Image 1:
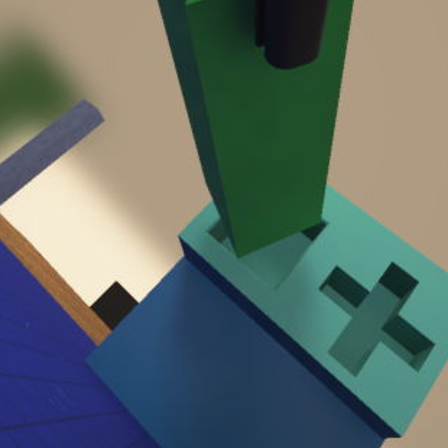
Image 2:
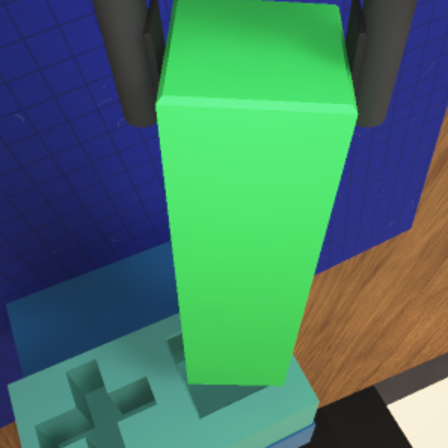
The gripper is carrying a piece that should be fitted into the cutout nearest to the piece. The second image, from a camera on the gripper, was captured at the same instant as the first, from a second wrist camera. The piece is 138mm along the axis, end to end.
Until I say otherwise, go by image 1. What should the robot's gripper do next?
Swing the piece's back end 4 degrees to the right, pivoting on its tip. Twist it 26 degrees anticlockwise, as seen from its back end. Move the piece 3.7 mm to the right and 5.4 mm toward the viewer. Then slide it straight in.
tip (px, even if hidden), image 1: (261, 203)
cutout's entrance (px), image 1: (267, 228)
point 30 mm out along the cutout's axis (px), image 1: (270, 201)
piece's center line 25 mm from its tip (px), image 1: (259, 175)
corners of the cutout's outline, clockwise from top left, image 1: (262, 174), (327, 224), (273, 289), (207, 232)
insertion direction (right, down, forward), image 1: [0.00, 0.55, 0.83]
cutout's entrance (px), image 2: (223, 357)
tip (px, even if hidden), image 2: (236, 342)
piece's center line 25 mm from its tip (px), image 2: (238, 313)
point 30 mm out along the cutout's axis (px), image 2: (219, 328)
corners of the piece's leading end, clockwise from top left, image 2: (197, 305), (277, 307), (280, 384), (191, 382)
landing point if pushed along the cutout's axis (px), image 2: (237, 356)
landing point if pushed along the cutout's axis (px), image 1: (260, 216)
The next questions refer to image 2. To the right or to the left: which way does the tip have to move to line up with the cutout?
left
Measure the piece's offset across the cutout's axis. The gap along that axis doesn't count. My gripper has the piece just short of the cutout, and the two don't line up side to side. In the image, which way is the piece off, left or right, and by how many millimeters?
Right, 6.5 mm
